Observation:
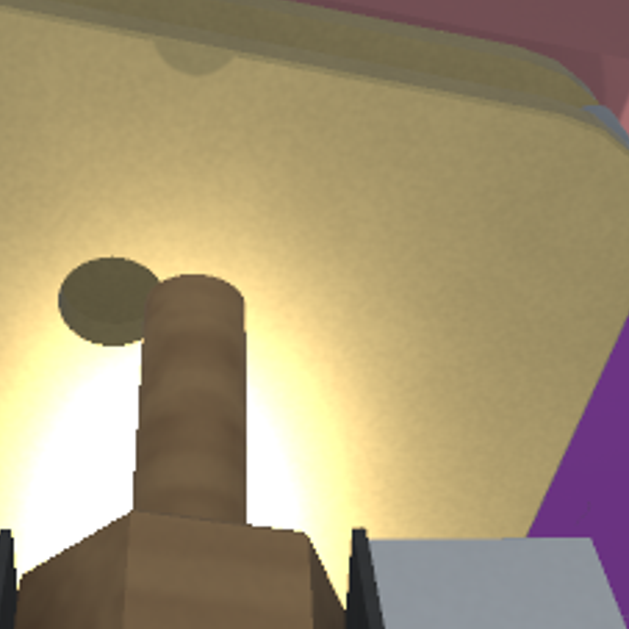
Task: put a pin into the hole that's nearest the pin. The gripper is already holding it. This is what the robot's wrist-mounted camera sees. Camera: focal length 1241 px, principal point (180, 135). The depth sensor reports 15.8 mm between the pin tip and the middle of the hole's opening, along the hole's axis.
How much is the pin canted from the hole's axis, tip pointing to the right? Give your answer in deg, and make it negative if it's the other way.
1.3
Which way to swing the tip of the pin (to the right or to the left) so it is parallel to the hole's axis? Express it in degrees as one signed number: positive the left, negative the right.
1.3
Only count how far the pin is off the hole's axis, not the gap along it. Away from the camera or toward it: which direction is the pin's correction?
Away from the camera.
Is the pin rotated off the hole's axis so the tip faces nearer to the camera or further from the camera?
nearer
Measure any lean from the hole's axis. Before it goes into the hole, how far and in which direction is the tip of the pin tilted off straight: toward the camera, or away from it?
15.2° toward the camera
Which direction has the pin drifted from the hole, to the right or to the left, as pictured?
It has drifted to the right.
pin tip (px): (195, 307)
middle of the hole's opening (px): (112, 302)
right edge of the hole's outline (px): (166, 304)
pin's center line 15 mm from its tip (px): (190, 470)
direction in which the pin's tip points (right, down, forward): [0.03, -0.68, 0.74]
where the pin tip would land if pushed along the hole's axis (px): (192, 206)
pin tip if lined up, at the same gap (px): (103, 411)
